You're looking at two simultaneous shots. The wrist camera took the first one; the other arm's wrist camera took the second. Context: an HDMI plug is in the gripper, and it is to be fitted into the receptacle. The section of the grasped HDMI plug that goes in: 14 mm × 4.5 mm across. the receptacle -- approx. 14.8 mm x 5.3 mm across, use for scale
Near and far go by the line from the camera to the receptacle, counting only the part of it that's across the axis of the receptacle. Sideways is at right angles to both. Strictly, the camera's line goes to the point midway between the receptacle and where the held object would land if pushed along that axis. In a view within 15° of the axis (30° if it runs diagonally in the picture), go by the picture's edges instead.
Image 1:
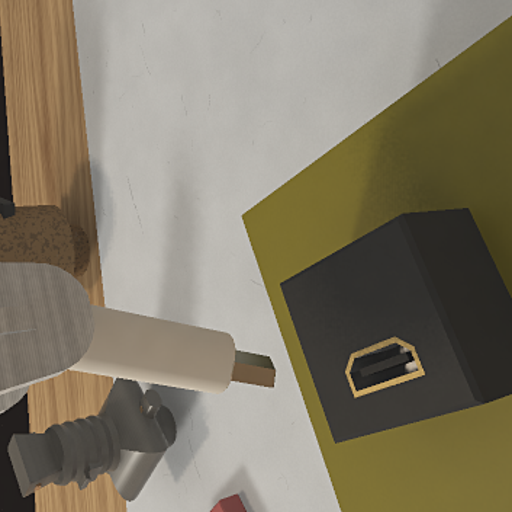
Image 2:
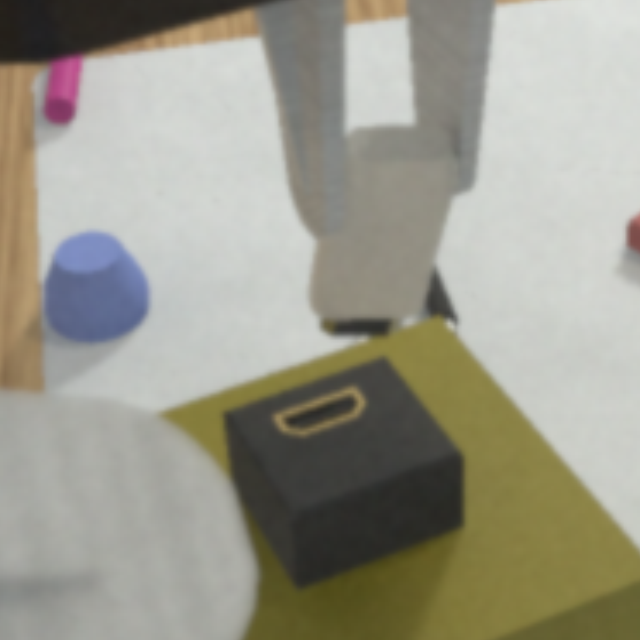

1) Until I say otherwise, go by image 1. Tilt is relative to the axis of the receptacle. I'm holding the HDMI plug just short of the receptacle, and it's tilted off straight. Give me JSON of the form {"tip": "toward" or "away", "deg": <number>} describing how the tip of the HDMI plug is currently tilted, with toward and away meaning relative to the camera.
{"tip": "toward", "deg": 2}
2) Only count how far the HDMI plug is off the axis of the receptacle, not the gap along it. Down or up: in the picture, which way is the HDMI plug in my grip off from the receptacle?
up
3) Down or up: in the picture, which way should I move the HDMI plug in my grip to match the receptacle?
down
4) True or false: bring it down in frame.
True
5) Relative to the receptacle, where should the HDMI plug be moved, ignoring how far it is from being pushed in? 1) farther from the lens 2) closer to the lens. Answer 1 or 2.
2
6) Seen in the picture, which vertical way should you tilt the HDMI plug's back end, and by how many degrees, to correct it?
Down, 19°
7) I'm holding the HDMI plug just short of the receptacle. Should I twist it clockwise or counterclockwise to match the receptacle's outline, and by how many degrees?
Counterclockwise, 20 degrees.
